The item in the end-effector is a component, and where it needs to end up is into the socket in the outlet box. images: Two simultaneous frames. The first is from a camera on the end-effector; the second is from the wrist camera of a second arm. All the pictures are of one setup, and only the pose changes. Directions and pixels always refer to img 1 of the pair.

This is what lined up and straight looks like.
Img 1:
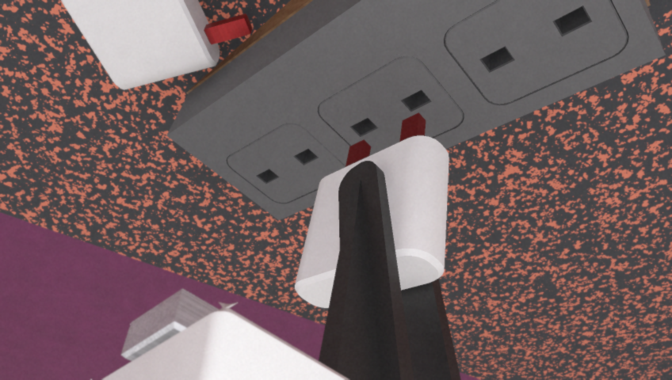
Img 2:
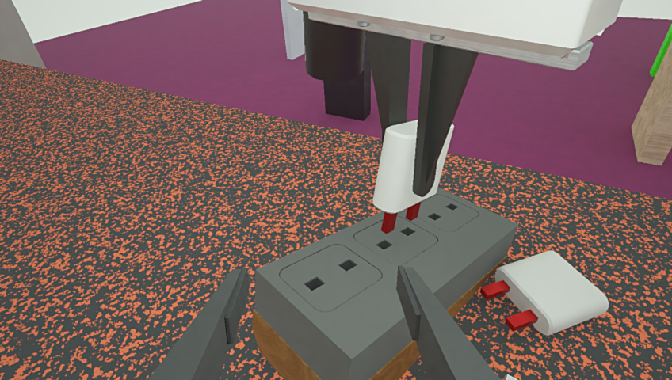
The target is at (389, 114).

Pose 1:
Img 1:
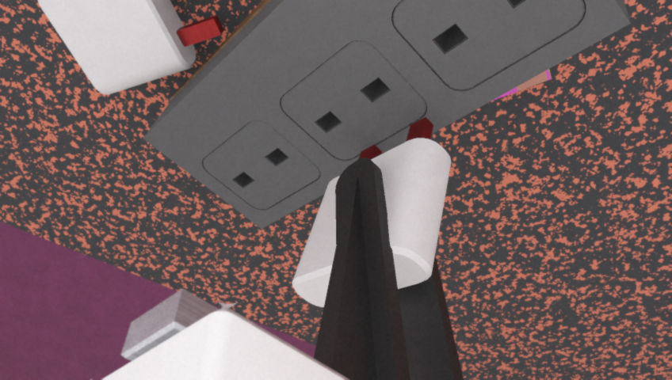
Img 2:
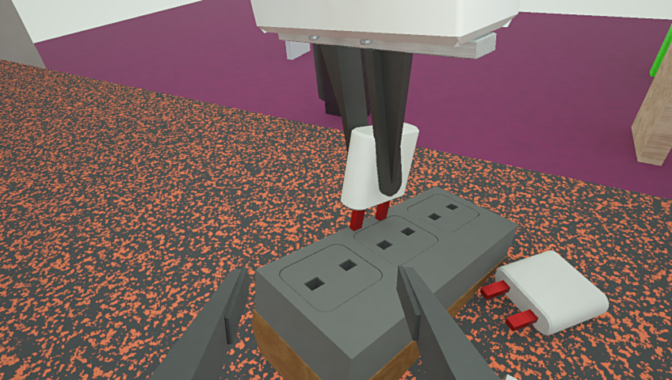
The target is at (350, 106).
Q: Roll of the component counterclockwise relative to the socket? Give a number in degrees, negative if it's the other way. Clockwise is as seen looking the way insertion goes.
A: -1
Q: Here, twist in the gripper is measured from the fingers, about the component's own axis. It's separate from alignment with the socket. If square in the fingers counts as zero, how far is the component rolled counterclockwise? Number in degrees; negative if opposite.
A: 5
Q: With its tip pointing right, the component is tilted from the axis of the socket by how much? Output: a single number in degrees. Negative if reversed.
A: 1

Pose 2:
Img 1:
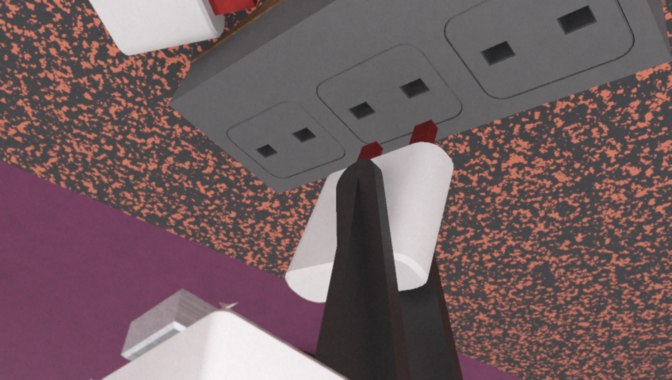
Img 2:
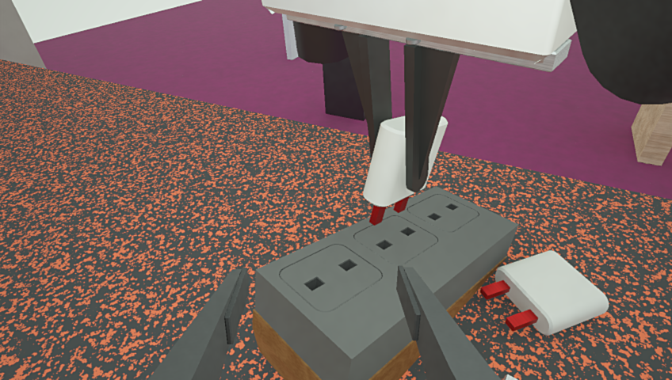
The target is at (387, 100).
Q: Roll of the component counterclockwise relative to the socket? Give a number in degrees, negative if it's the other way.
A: 1
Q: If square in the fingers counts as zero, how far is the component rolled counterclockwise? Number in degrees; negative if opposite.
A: 0
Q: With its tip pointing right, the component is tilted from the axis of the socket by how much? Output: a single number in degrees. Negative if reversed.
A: 4

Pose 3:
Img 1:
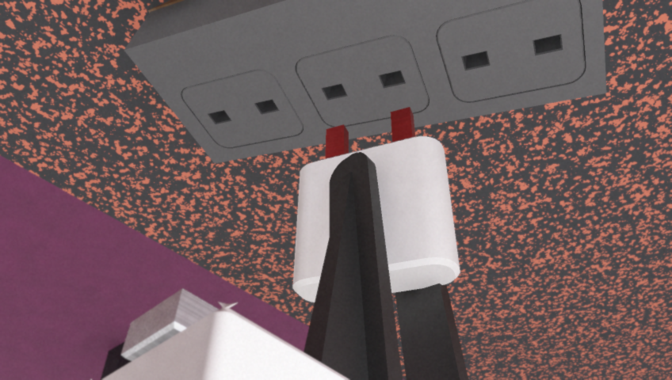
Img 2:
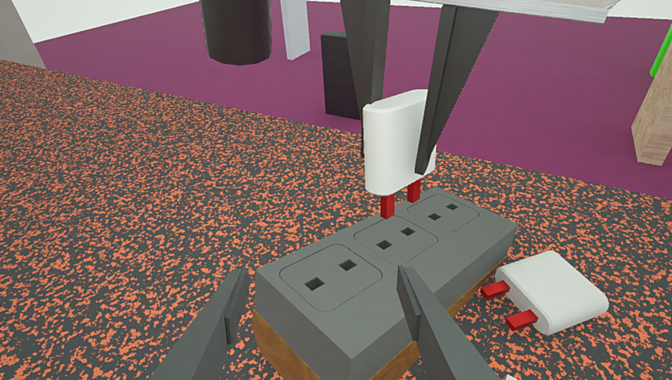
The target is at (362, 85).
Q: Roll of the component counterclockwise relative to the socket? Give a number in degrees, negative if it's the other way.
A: 0
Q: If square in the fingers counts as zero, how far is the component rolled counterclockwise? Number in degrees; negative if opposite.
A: -19
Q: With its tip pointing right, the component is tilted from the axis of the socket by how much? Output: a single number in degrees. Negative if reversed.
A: -9

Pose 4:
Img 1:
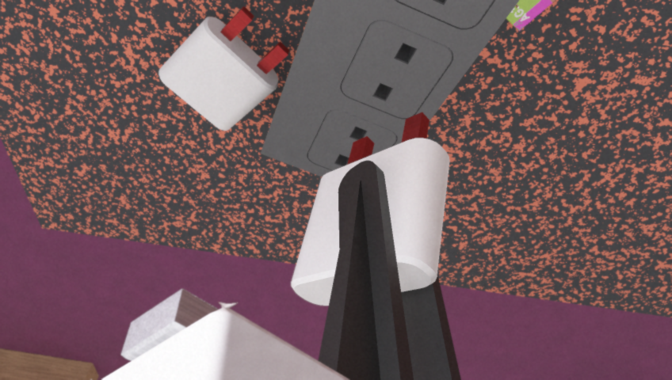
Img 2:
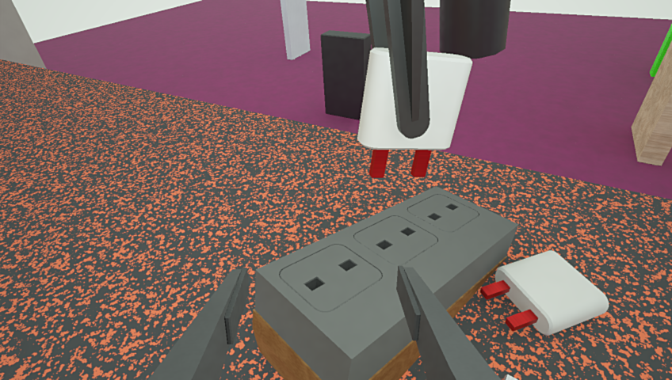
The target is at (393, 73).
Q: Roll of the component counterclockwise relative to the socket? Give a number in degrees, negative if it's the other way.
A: -29
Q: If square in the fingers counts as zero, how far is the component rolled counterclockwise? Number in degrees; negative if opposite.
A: 0
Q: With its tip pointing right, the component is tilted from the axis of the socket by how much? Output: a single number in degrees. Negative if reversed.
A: 0

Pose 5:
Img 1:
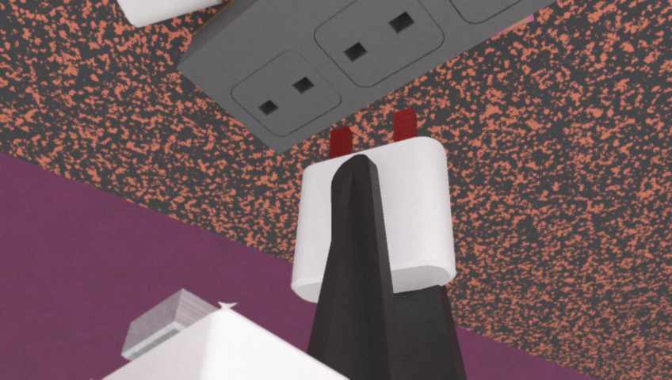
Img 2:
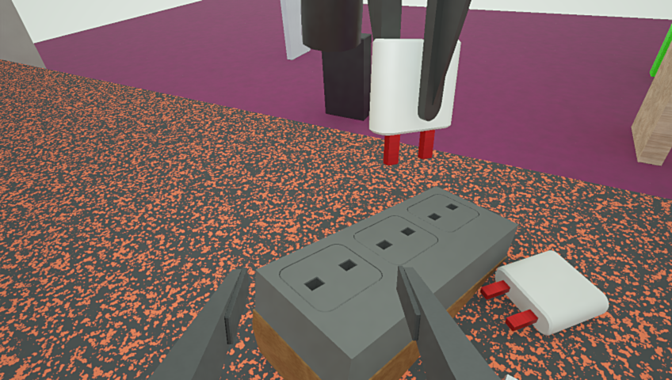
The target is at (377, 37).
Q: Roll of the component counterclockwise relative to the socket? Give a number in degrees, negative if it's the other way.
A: -15
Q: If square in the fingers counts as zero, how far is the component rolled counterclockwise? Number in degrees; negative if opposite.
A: -15
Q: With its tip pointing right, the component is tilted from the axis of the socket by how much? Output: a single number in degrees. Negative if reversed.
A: -6
